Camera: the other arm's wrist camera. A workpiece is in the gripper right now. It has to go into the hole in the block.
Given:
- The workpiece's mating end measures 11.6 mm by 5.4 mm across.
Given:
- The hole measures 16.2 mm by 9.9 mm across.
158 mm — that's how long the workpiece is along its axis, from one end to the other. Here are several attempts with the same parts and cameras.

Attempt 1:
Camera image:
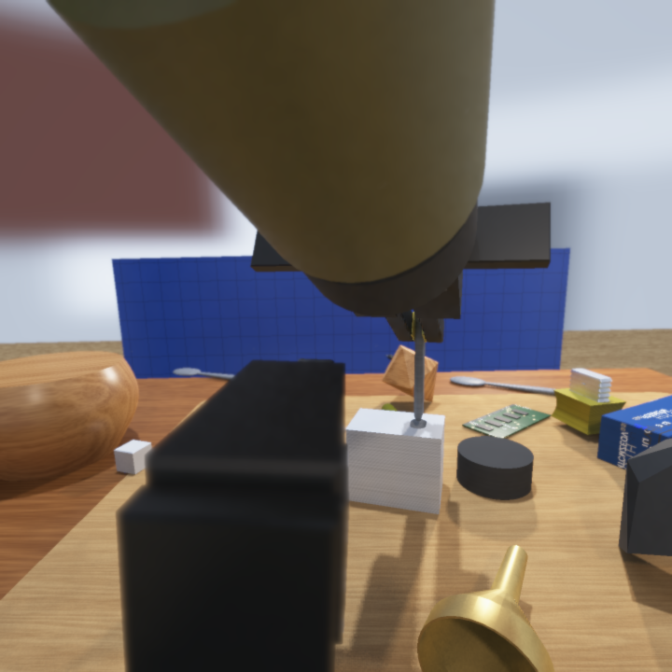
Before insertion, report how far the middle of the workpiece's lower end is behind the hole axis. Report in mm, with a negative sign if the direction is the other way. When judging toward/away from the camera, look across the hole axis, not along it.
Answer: 3
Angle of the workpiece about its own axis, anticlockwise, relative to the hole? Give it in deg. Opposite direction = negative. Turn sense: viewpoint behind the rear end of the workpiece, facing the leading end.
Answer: -1
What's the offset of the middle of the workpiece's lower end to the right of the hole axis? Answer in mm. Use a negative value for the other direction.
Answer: 0

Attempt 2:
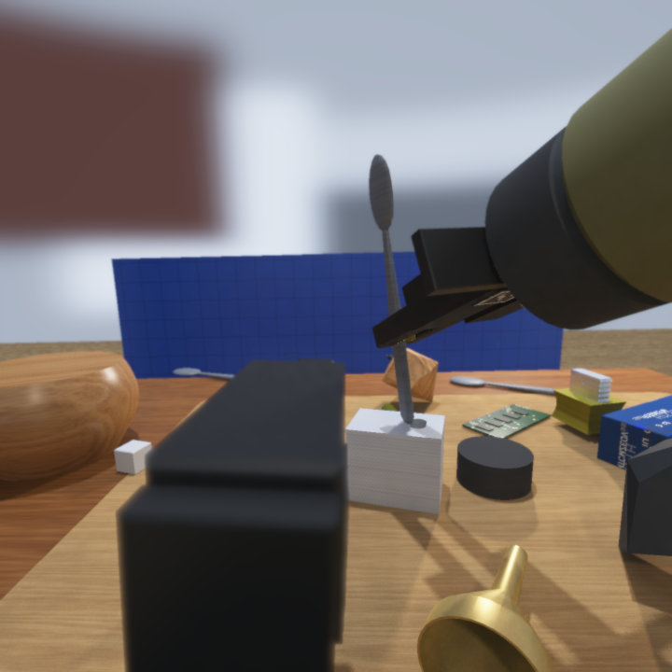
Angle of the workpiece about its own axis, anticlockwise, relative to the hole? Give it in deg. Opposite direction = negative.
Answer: 37
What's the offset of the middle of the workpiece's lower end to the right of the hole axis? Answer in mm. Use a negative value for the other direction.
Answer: -6

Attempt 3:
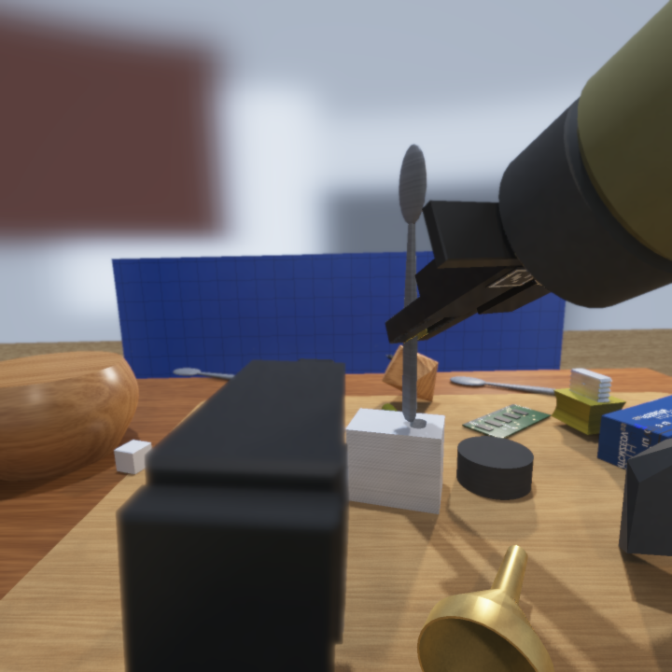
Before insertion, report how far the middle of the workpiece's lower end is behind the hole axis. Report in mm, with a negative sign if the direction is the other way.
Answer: -2
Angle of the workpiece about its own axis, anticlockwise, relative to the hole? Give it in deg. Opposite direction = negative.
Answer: 38
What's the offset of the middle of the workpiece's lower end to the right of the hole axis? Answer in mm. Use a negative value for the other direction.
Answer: -6
